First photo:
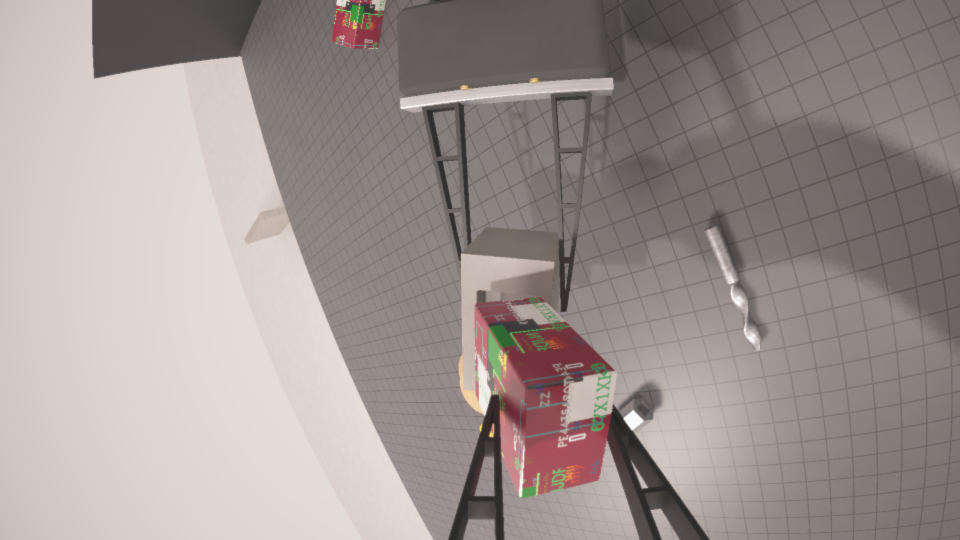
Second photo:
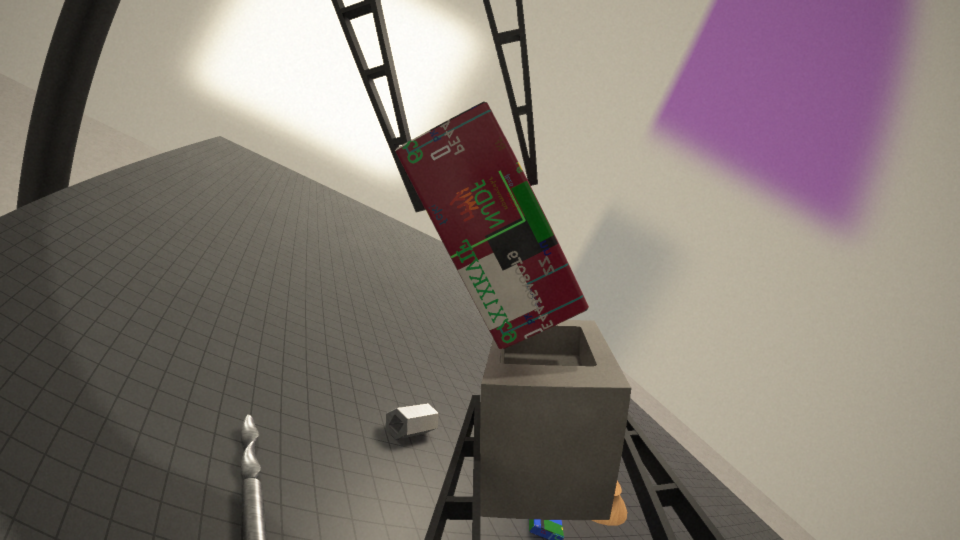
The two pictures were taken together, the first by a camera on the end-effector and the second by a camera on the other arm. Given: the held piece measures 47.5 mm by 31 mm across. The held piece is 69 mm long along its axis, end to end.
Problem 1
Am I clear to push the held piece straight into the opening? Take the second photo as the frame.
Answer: Not yet. Swing the held piece's tail end 28 deg right and 5 deg away from the camera, pivoting on its leading end. Move the held piece 2.4 mm right and 2.7 mm away from the camera. Then slide it straight in.

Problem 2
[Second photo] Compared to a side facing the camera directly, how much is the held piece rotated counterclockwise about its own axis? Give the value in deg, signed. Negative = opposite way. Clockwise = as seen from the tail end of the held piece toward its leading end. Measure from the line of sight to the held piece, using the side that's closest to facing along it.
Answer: -5

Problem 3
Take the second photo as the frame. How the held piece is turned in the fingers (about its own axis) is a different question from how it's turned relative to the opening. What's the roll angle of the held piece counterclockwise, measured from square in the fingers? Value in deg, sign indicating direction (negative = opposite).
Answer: 0
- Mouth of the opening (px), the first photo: (508, 338)
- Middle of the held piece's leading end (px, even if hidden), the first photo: (508, 348)
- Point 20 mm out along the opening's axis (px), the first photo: (499, 359)
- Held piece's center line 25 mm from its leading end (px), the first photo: (525, 375)
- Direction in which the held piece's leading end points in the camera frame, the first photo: [-0.23, -0.29, 0.93]
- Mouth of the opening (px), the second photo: (545, 342)
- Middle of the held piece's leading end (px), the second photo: (540, 309)
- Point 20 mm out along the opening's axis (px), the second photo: (548, 289)
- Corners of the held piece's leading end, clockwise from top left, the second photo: (505, 309), (570, 277), (588, 309), (501, 350)
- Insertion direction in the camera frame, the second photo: [-0.02, 0.99, 0.15]
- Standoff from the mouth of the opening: 13.1 mm
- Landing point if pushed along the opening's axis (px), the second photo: (539, 344)
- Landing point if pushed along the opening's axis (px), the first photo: (513, 334)
